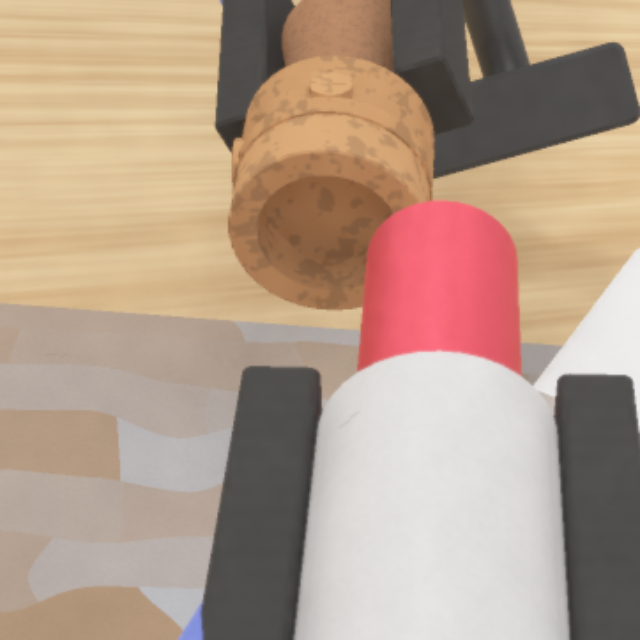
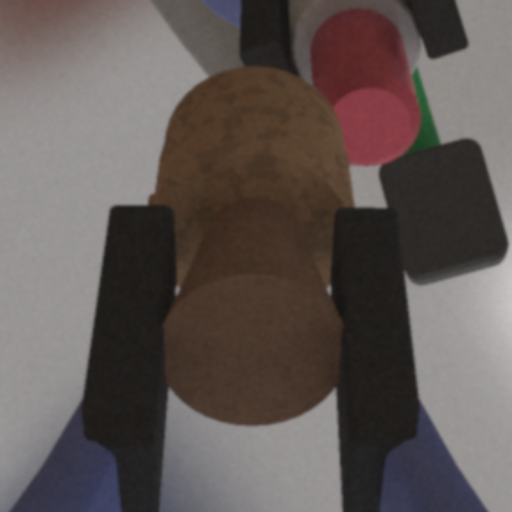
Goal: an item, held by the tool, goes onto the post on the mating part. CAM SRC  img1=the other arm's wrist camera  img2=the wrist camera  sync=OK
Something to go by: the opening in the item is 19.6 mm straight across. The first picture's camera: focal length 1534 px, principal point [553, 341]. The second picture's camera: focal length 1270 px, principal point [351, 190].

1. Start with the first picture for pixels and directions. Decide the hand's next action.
Move the item 15 mm to the right and 15 mm nearer to the camera. Then push it straight on.
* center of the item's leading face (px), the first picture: [328, 234]
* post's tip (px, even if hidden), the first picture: [442, 252]
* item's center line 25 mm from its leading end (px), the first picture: [340, 135]
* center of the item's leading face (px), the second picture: [254, 147]
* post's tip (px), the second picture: [369, 125]
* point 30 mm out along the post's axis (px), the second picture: [383, 216]
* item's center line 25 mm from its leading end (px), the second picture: [254, 233]
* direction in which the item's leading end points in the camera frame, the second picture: [-0.06, -0.50, 0.86]
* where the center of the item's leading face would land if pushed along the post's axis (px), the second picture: [255, 86]
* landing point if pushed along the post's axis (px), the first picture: [316, 334]

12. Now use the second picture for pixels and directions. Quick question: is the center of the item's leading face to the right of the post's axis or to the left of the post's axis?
left

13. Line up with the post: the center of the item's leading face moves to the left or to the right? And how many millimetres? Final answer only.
19 mm right
